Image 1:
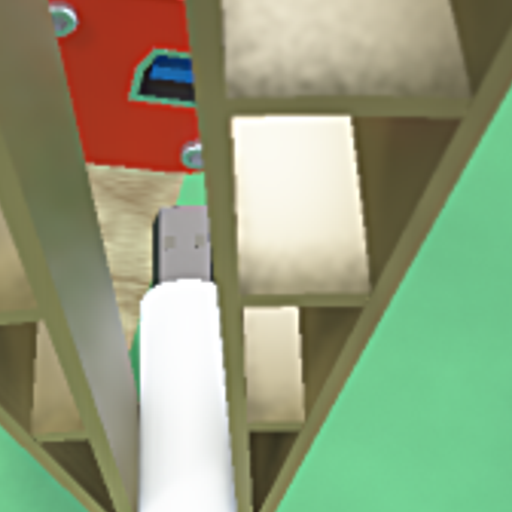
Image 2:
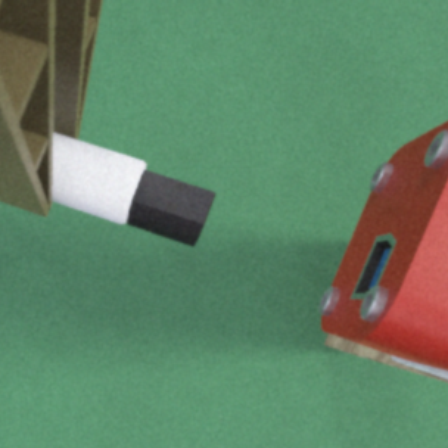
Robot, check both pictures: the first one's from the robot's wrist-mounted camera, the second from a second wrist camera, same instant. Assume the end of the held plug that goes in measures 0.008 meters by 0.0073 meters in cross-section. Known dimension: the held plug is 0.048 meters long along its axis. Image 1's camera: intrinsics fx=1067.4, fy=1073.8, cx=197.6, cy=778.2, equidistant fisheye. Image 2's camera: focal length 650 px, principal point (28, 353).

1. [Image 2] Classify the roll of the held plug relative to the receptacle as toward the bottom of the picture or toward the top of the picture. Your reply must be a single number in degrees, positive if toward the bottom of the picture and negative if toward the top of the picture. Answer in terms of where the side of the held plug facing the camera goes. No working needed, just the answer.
-16

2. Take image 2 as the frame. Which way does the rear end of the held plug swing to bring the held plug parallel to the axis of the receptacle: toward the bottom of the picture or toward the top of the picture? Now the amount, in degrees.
0°

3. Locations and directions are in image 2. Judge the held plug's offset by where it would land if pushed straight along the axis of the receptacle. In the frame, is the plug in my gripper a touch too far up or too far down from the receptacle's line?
down
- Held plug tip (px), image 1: (187, 223)
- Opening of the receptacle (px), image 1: (175, 78)
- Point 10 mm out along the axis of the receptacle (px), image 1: (175, 129)
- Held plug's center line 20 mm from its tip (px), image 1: (187, 363)
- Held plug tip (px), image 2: (206, 217)
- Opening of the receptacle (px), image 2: (374, 266)
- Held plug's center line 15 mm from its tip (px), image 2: (118, 188)
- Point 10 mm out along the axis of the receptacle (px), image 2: (312, 246)
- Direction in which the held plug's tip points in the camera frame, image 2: [0.93, 0.35, -0.15]
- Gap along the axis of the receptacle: 27 mm
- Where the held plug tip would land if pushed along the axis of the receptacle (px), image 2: (374, 273)
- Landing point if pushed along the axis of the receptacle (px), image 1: (185, 73)

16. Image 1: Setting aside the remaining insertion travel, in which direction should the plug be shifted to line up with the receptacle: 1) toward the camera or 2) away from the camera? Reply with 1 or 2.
2

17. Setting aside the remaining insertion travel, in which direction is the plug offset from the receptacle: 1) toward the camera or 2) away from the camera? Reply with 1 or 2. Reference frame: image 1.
1

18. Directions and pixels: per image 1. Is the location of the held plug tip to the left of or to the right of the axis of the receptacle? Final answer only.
Right

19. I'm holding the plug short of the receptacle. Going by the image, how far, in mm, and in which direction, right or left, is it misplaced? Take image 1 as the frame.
1 mm, right
